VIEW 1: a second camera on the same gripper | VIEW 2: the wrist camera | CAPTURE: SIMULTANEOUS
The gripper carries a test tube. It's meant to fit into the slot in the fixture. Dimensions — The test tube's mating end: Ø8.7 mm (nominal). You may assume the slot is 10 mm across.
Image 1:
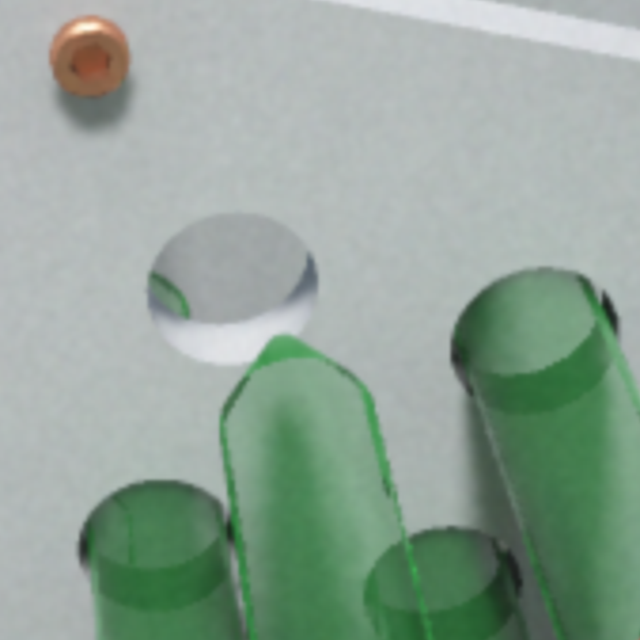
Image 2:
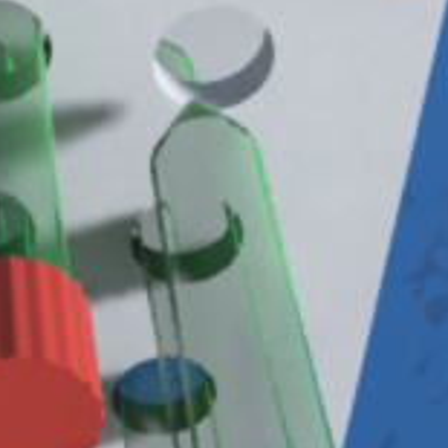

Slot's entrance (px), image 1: (232, 289)
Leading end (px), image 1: (283, 349)
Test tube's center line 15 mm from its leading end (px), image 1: (312, 501)
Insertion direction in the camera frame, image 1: [-0.02, -0.54, 0.84]
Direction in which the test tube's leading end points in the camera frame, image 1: [-0.01, -0.56, 0.83]
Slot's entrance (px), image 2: (214, 59)
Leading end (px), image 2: (195, 110)
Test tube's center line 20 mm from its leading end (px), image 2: (224, 256)
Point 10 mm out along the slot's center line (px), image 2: (232, 124)
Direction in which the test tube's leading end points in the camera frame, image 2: [-0.01, -0.56, 0.83]
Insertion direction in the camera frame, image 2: [-0.04, -0.57, 0.82]
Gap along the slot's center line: 3 mm
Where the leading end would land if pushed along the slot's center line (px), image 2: (190, 90)
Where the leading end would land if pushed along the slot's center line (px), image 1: (276, 322)
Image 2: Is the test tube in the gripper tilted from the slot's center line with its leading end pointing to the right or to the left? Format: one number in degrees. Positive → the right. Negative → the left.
+1
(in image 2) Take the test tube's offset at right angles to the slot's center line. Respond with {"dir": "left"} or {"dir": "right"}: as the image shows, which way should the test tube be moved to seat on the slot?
{"dir": "right"}
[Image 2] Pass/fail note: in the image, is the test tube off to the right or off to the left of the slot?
Off to the left
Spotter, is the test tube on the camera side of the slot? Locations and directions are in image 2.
No
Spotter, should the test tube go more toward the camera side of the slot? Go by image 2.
Yes
